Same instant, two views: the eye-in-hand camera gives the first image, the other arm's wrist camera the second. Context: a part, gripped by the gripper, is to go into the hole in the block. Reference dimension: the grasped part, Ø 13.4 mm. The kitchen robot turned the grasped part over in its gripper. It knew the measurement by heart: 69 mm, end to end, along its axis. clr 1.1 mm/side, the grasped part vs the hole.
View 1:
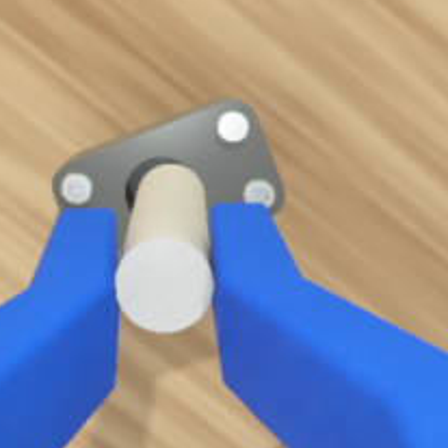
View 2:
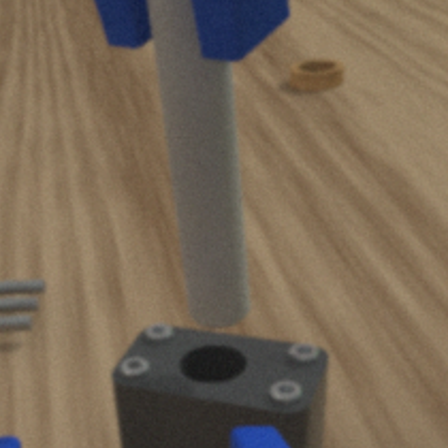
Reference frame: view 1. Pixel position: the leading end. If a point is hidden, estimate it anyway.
[171, 196]
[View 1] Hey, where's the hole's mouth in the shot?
[161, 193]
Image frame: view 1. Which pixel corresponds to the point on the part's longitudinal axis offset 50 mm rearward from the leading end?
[166, 254]
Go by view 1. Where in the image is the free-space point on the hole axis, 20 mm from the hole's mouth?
[161, 204]
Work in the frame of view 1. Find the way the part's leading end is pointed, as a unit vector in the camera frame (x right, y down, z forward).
[0.04, -0.18, 0.98]
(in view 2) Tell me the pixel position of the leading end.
[219, 312]
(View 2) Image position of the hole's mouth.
[212, 363]
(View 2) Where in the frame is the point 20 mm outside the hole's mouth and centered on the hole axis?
[209, 286]
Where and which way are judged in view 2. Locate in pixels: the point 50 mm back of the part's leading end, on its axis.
[195, 80]
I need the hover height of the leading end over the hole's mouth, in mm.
14 mm
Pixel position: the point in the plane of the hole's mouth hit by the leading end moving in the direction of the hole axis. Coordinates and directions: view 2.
[221, 364]
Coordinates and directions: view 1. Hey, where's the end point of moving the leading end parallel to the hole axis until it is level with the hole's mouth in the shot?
[170, 189]
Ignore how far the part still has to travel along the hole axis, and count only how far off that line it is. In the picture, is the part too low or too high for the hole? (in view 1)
It's too high in the picture.
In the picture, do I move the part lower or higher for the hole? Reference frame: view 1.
Move it lower in the picture.
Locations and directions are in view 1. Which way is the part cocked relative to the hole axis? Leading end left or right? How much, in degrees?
right, 2°
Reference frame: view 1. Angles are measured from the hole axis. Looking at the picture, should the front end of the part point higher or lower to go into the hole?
lower
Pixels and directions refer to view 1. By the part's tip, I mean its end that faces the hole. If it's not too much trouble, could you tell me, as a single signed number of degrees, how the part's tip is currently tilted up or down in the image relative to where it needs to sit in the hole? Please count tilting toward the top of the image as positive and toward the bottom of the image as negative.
+4°
